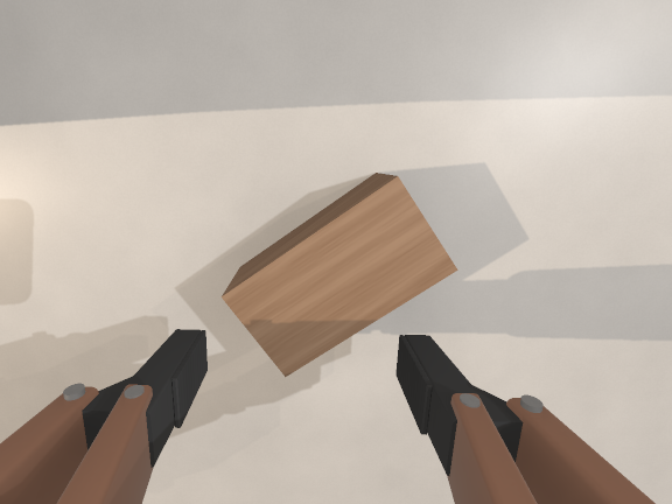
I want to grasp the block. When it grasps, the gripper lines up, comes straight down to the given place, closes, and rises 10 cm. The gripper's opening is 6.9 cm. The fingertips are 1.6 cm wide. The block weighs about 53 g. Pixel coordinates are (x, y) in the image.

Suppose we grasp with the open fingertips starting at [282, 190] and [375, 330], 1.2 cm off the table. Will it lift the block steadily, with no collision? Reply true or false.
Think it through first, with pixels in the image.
Way in: clear.
The fingers overlap it by 2.2 cm from their tips.
Width at the pads: 3.7 cm
Once gripped, the pads press on it head-on.
Weight: about 53 g
Center of mass: [333, 268], 0.1 cm horizontally from the middle of where it's gripped
The pads can hold that.
Answer: true
